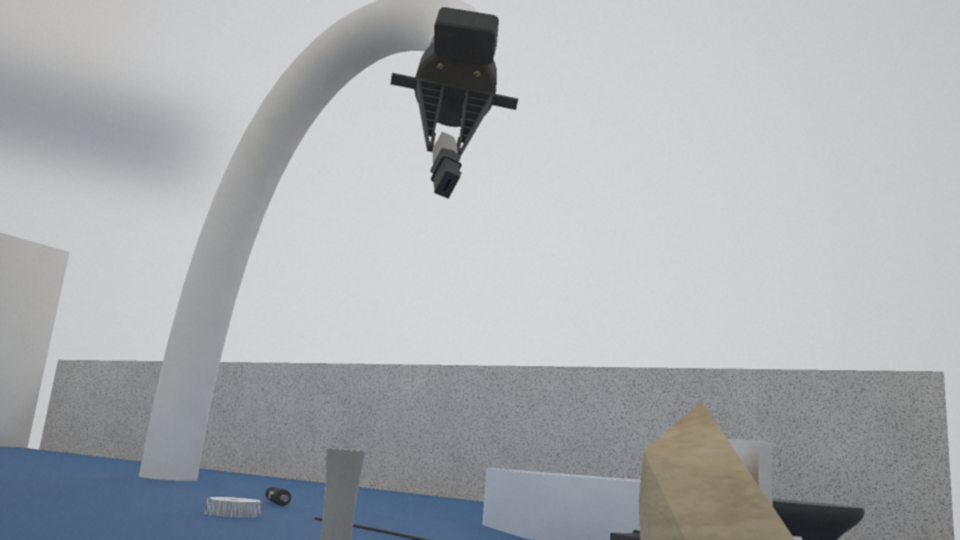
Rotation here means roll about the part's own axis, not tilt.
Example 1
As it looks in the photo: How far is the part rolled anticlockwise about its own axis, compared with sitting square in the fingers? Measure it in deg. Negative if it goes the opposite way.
-15
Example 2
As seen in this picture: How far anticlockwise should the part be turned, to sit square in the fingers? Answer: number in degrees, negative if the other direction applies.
15
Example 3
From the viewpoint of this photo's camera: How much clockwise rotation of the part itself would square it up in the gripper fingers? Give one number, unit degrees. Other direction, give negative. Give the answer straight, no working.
-15
